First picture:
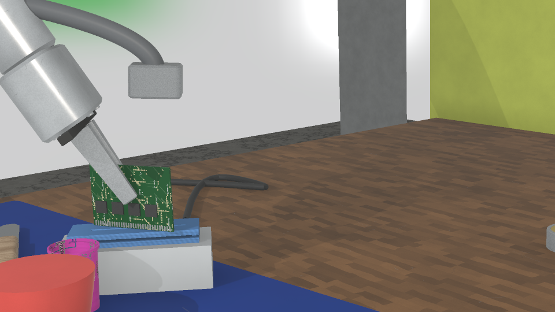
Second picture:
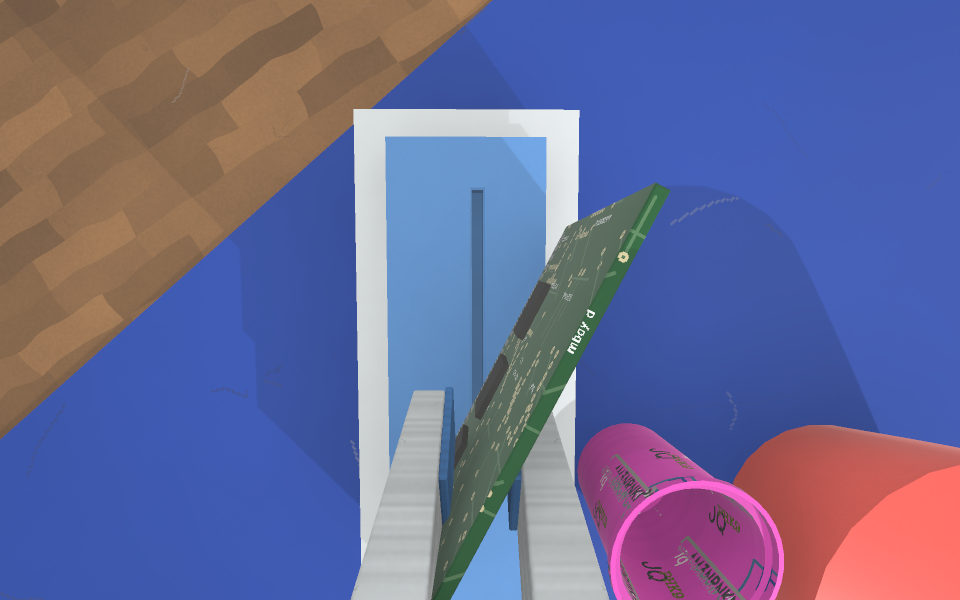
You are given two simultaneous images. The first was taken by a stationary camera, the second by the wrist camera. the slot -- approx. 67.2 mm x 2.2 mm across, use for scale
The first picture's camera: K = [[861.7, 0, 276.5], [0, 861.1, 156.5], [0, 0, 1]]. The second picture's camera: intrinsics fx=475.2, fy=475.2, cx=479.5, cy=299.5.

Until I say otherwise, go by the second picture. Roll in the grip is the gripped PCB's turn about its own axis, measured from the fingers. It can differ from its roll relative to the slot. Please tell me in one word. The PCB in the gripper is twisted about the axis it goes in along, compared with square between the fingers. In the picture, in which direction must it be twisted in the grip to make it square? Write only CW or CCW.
CCW
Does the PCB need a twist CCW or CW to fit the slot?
It needs a 27° twist CCW.
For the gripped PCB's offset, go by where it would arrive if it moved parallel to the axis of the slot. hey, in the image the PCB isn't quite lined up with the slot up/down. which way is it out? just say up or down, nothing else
down
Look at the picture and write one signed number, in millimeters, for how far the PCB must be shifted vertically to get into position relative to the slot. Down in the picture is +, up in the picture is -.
-3.4 mm
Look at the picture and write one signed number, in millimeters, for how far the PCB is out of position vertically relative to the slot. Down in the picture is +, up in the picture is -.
+3.4 mm
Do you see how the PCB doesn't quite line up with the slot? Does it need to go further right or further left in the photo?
It needs to go further left.
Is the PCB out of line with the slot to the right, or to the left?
right
